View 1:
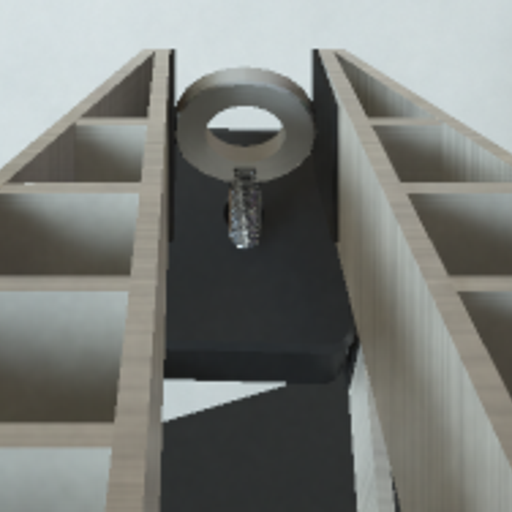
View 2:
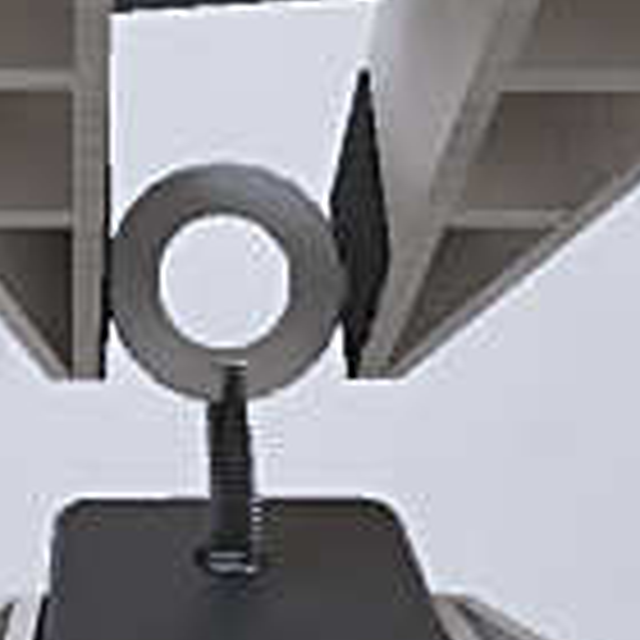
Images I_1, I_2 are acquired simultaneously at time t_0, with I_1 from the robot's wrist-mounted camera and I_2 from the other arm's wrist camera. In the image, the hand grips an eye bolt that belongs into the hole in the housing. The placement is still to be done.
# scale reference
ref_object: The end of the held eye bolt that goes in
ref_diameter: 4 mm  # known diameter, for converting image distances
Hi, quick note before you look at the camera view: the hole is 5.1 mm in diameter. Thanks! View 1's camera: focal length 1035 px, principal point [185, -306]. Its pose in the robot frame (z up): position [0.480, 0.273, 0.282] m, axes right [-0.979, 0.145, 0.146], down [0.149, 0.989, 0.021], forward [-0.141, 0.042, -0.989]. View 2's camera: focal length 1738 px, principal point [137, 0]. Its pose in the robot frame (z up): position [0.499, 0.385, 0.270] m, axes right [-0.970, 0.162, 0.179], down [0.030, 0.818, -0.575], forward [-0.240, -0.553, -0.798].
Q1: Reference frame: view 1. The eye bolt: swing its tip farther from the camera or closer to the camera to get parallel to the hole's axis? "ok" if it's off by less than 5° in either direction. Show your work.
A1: If it were straight, the eye bolt would be seen about 18° from end-on
It's seen about 36° from end-on
Its back end leans 36 - 18 = 18° farther from the camera, so its tip points closer to the camera
So: farther
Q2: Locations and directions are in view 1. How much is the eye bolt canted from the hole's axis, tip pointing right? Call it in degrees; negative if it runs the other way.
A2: 3
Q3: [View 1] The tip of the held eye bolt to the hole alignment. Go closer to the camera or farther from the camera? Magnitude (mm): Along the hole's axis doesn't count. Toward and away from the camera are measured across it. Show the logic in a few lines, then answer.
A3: View 1: tip at [244, 236], hole at [243, 211]
View 2: tip at [235, 567], hole at [231, 557]
Let g be the gap along the axis, d the offset away from view 1's camera, and s the offset to the right in view 1
s ≈ 0.4 mm
In view 1 it looks -2.9 mm out along the axis: 0.33 g + 0.94 d = -2.9
In view 2 it looks -0.7 mm out along the axis: 0.9 g + 0.43 d - 0.02 s = -0.7
Solving: g = 0.8 mm, d = -3.4 mm
So: 3.4 mm farther
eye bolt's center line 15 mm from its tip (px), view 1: [244, 156]
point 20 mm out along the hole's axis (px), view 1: [248, 151]
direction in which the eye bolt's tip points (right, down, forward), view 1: [0.03, 0.90, 0.44]
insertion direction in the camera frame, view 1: [0.01, 0.72, 0.70]
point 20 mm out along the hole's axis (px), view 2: [233, 294]
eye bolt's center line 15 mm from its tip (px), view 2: [227, 354]
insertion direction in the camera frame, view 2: [0.00, 0.99, 0.13]
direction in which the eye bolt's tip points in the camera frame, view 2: [0.03, 0.98, -0.19]
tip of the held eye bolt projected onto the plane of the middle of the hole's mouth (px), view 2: [235, 578]
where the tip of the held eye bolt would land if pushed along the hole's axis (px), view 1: [244, 238]
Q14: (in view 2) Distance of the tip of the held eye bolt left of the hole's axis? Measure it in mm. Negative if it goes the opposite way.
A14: -0.3
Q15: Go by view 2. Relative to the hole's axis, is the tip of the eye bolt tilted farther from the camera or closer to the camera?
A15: closer
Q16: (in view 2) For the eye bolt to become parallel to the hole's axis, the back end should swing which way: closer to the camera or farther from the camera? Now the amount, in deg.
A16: 18° closer
